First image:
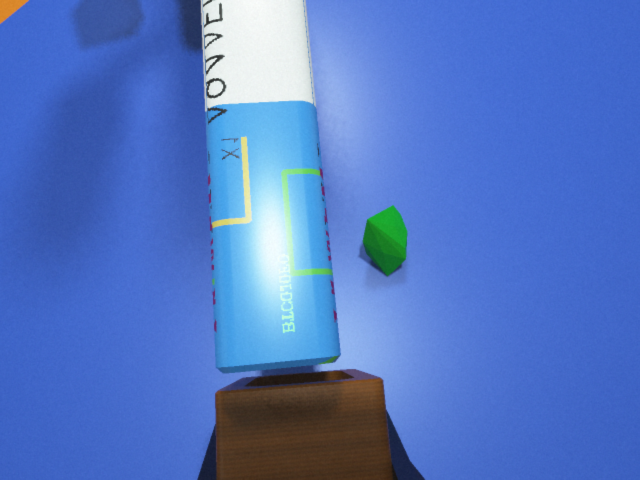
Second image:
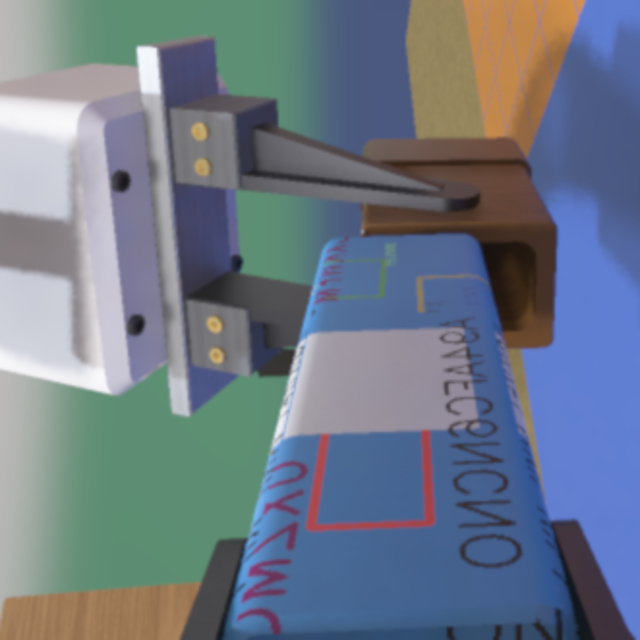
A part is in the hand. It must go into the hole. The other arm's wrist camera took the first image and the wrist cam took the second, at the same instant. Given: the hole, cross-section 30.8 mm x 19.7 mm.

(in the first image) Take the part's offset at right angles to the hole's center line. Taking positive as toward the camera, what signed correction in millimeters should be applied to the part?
-11.4 mm

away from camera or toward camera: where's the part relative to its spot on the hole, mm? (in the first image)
toward camera, 11.4 mm

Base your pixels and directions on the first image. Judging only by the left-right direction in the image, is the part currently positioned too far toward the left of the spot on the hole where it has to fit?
Yes
